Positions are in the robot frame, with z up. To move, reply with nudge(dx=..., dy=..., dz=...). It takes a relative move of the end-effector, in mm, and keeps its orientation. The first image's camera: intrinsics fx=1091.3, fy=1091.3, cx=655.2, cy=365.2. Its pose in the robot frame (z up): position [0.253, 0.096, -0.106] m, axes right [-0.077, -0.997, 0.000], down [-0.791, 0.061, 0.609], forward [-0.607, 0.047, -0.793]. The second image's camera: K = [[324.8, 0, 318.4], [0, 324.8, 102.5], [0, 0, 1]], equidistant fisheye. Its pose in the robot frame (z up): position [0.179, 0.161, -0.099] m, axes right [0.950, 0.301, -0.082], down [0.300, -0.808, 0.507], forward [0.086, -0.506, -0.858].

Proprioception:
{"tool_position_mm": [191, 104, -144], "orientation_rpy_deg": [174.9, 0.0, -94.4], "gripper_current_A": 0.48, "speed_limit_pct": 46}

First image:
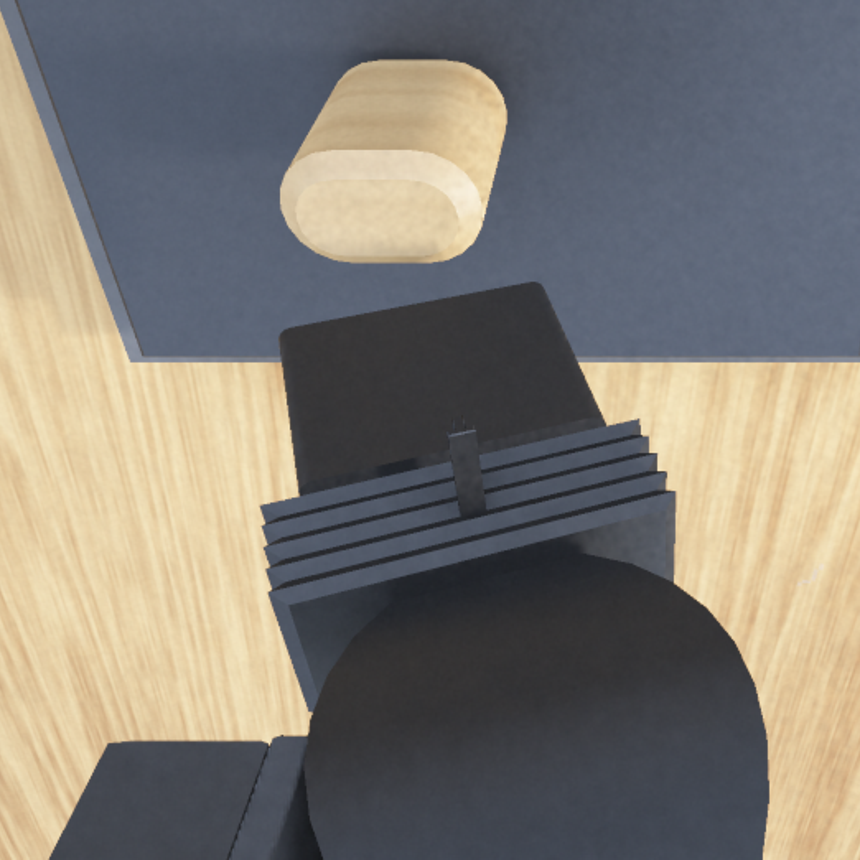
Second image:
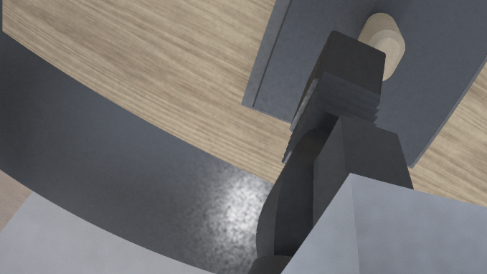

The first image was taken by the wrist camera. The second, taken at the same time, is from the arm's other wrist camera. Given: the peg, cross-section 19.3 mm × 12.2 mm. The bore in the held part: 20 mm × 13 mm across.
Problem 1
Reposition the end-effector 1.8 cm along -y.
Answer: nudge(dx=0, dy=-18, dz=0)

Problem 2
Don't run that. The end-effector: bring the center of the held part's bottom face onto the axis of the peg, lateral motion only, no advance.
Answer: nudge(dx=12, dy=4, dz=0)
